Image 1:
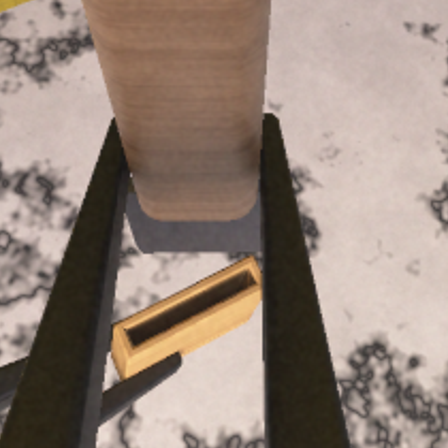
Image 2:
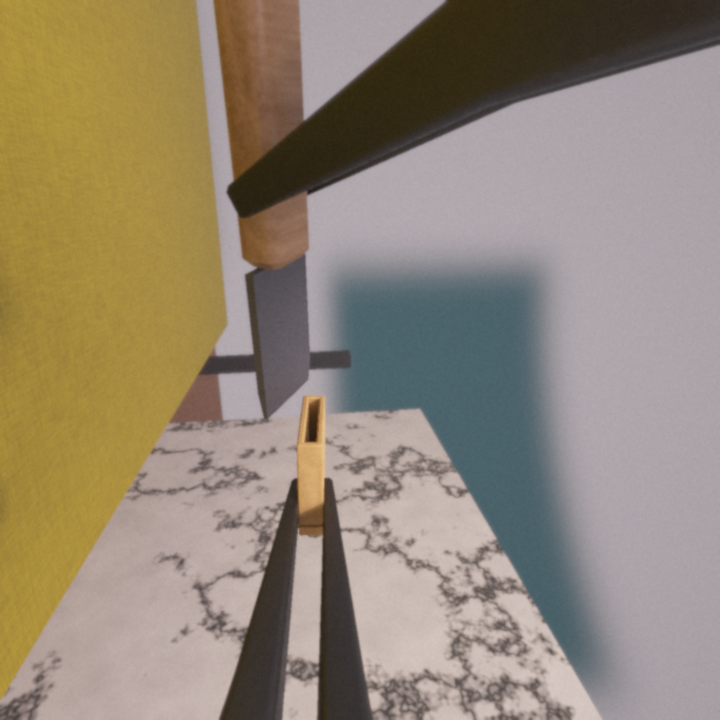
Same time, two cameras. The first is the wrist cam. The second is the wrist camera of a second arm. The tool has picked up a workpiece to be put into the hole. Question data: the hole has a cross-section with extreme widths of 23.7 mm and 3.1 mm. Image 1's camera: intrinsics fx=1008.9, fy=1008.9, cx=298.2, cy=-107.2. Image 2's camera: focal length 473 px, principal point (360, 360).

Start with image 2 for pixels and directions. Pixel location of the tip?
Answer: (287, 398)
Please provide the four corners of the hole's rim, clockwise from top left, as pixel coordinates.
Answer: (308, 397), (319, 397), (316, 441), (303, 441)
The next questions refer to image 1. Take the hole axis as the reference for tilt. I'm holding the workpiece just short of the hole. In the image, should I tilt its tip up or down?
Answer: Down
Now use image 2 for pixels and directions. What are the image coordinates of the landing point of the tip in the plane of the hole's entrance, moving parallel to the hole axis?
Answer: (287, 408)
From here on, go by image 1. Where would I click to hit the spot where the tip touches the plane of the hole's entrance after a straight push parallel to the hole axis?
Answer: (203, 254)
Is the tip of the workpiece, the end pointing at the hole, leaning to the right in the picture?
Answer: Yes
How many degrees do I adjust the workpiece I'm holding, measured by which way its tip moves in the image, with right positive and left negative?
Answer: -7°
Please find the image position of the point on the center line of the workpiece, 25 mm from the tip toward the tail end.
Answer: (201, 211)
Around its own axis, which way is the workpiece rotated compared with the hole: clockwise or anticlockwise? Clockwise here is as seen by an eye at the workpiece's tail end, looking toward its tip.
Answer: clockwise
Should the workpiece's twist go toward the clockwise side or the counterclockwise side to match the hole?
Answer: counterclockwise
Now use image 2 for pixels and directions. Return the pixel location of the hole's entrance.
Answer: (312, 417)
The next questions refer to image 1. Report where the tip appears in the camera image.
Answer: (205, 249)
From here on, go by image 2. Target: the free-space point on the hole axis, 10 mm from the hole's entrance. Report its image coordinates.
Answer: (311, 384)
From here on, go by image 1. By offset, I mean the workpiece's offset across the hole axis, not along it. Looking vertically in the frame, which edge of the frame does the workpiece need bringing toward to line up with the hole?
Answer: The bottom edge
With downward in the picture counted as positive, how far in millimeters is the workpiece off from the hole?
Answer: -9 mm
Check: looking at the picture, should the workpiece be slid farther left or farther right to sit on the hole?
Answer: Farther left
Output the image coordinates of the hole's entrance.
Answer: (193, 305)
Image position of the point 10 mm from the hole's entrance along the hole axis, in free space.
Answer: (198, 291)
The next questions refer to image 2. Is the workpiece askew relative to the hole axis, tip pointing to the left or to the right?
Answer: right
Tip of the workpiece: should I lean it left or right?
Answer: Left.
